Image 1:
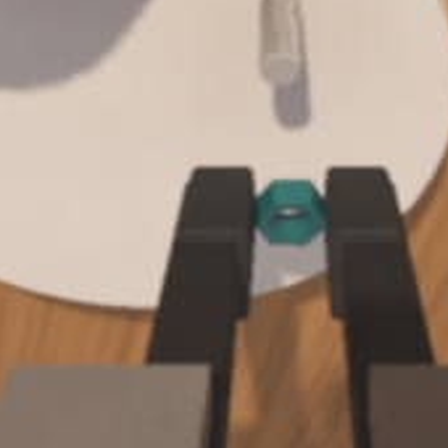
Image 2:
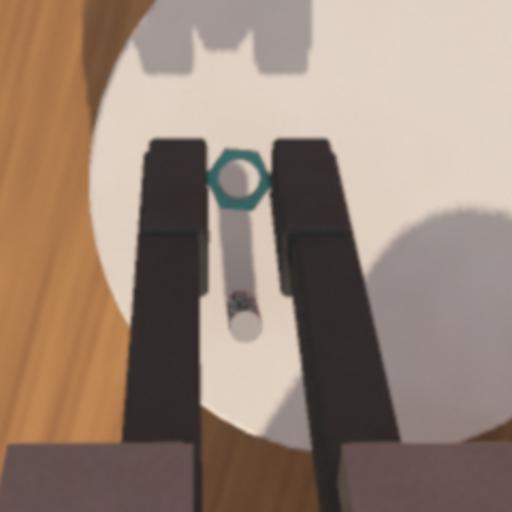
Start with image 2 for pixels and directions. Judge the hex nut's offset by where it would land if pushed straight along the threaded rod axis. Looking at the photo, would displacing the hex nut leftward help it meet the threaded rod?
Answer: No
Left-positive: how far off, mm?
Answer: 1 mm
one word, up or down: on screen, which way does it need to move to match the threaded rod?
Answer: down
